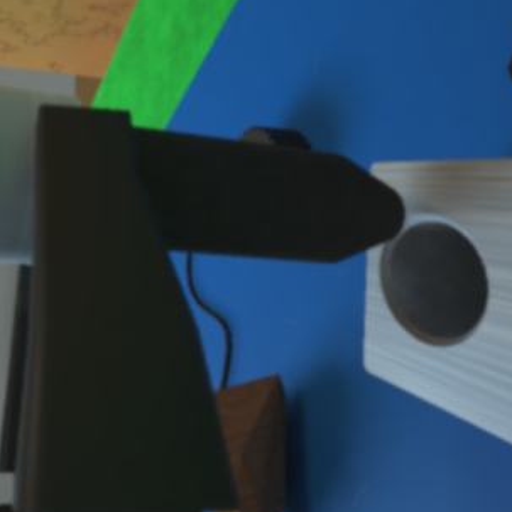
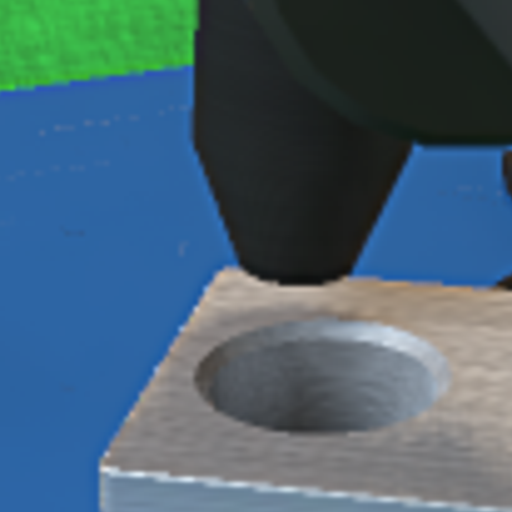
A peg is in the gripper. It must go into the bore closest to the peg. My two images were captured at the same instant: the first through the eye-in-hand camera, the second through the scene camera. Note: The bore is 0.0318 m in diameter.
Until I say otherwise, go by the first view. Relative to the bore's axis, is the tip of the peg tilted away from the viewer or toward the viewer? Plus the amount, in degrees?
4° away

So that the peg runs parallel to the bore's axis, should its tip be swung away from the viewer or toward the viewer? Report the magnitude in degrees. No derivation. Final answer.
4° toward

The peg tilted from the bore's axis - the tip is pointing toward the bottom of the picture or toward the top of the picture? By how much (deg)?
1° down

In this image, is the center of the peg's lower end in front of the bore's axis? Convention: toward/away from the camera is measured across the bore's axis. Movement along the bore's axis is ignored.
No

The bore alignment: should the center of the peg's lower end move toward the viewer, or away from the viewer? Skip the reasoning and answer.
Toward

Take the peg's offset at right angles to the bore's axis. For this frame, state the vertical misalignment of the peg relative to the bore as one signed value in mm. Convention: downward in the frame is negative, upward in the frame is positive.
+17.3 mm

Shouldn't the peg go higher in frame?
No
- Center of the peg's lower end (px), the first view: (381, 213)
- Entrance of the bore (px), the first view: (427, 278)
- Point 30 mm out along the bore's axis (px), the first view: (331, 273)
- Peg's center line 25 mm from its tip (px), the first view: (307, 205)
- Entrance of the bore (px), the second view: (322, 374)
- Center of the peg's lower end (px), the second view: (296, 263)
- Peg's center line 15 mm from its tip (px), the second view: (300, 165)
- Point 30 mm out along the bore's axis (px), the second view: (319, 173)
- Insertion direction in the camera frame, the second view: [0.04, 0.91, 0.41]
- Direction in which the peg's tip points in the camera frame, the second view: [-0.03, 0.91, 0.40]
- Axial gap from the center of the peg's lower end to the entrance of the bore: 8.8 mm
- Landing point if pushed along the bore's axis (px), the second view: (297, 319)
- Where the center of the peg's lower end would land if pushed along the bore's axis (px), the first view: (407, 215)

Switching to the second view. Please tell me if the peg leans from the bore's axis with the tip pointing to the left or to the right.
Left

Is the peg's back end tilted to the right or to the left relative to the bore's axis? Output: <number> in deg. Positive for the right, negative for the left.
4
